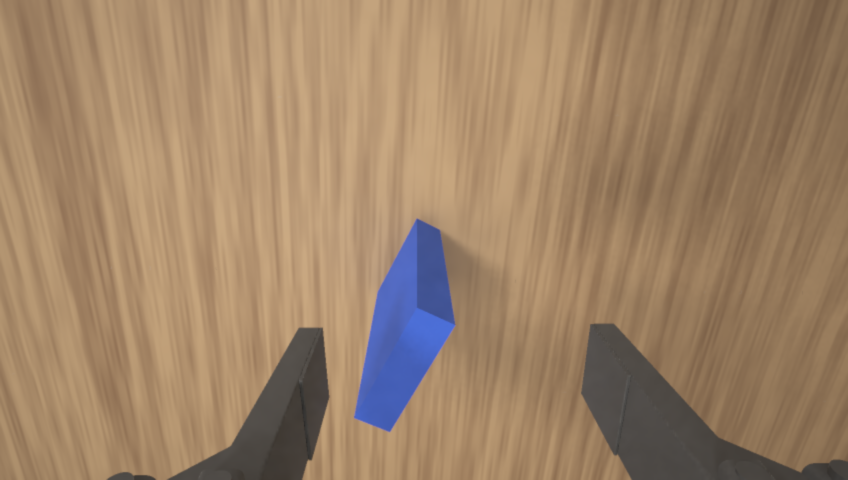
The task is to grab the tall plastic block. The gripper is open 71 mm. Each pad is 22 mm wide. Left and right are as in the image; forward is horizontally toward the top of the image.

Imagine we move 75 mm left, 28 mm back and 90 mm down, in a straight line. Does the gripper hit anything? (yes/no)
yes

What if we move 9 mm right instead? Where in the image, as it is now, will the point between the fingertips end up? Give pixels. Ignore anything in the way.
(487, 361)

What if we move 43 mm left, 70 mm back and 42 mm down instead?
(340, 446)

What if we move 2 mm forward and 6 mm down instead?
(454, 343)

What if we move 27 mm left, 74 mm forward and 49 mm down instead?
(363, 77)

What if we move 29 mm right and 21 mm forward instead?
(569, 290)

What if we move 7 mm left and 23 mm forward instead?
(429, 284)

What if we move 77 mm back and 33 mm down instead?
(444, 475)
